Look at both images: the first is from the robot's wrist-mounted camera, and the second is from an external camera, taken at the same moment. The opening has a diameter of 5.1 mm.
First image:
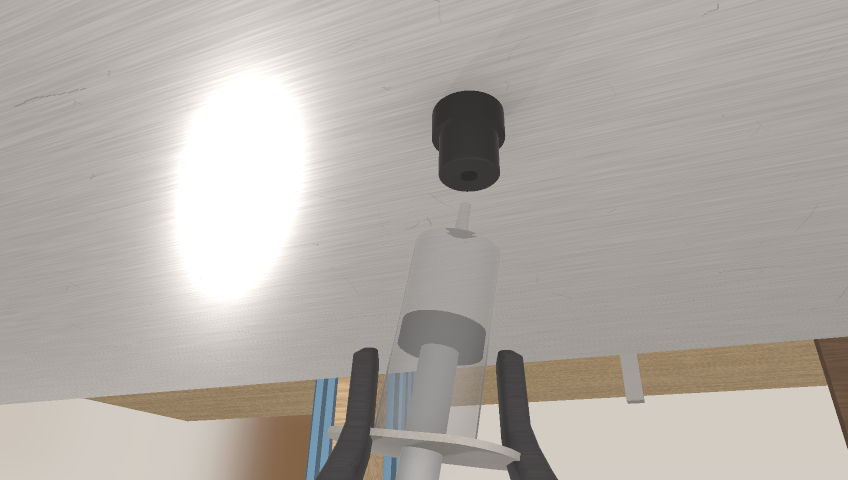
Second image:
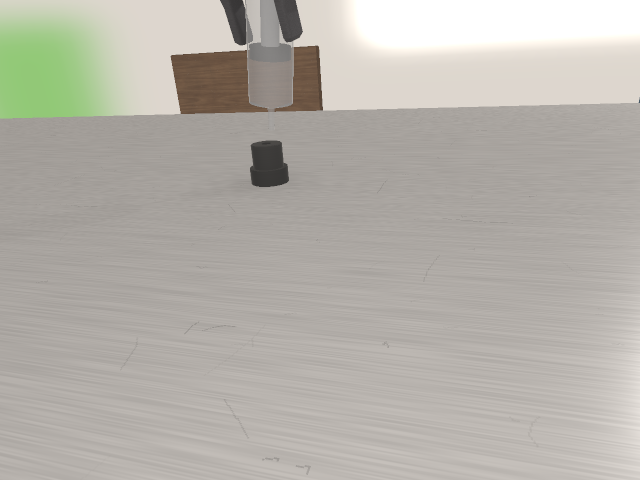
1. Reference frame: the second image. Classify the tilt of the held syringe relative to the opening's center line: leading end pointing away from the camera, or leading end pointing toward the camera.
Away

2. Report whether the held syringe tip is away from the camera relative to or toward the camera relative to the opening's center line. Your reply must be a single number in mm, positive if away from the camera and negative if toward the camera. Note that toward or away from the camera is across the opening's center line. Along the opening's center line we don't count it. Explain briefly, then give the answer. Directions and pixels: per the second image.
The second image: leading end at [271, 129], opening at [266, 143]
The first image: leading end at [465, 205], opening at [469, 176]
Let g be the gap along the axis, d the offset away from the second image's camera, and s the offset to the right in the second image
s ≈ 3.6 mm
In the second image it looks 7.0 mm out along the axis: 0.98 g + 0.19 d = 7.0
In the first image it looks -1.2 mm across the axis (right is positive): 0.65 d - 0.76 s = -1.2
Solving: g = 6.7 mm, d = 2.4 mm
Answer: 2.4

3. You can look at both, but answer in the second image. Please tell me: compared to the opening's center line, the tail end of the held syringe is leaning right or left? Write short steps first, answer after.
Leading end at [271, 129]
50 mm back along its center line: [270, 28]
If it were straight, that would be at [260, 27]
The difference has a component of 8.9 px right
At about 2.04 px/mm, that's 8.9 / 2.04 = 4.4 mm
Its tail end leans asin(4.4 / 50) = 5° that way, so its leading end points left
Answer: Right
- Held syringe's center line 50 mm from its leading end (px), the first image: [434, 382]
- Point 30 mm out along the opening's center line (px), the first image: [471, 276]
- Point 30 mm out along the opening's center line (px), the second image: [259, 85]
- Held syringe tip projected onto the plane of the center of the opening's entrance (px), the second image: [272, 142]
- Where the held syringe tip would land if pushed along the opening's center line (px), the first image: [465, 184]
